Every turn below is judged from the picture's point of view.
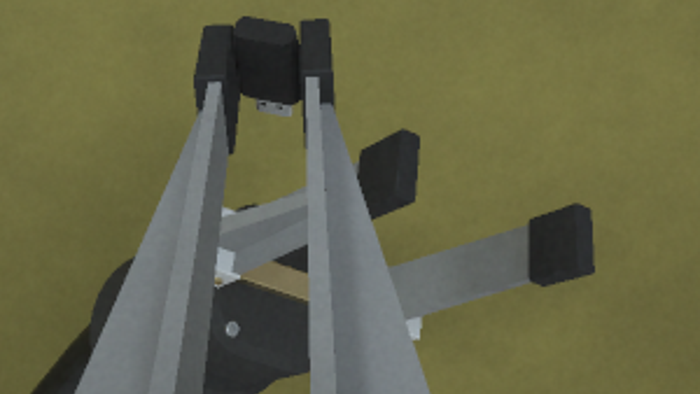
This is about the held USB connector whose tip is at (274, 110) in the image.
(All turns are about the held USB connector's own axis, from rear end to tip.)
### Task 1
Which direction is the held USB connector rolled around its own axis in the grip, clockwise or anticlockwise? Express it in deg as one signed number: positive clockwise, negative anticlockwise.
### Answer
17
